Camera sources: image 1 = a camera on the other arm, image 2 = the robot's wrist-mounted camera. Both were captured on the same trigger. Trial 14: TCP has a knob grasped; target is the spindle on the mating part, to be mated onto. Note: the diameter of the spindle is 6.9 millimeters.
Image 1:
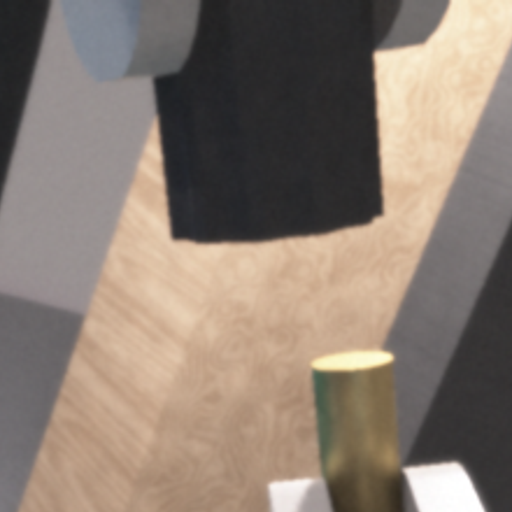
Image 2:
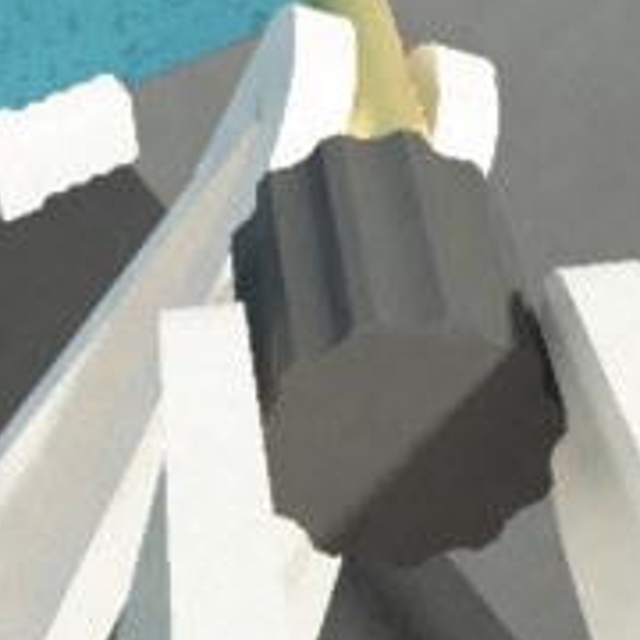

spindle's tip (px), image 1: (351, 360)
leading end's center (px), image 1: (276, 225)
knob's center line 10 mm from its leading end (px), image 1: (265, 100)
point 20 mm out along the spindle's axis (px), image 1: (331, 113)
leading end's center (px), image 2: (368, 250)
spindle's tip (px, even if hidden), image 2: (403, 218)
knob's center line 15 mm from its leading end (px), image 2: (396, 386)
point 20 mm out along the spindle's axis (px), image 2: (446, 373)
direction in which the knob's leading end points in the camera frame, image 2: [-0.02, -0.59, 0.81]
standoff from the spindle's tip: 11.6 mm
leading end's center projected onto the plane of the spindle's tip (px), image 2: (349, 167)
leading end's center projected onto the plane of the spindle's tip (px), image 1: (289, 361)
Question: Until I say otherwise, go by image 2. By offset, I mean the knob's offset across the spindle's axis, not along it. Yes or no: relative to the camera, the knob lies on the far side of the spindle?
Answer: No
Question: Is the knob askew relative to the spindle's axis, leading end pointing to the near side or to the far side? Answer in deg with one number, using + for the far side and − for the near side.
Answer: -2.2
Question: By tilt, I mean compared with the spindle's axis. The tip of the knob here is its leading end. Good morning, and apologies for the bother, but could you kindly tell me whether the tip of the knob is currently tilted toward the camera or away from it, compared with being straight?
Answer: Toward
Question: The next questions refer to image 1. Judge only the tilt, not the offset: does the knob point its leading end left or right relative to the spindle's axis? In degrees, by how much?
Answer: left, 0.4 degrees
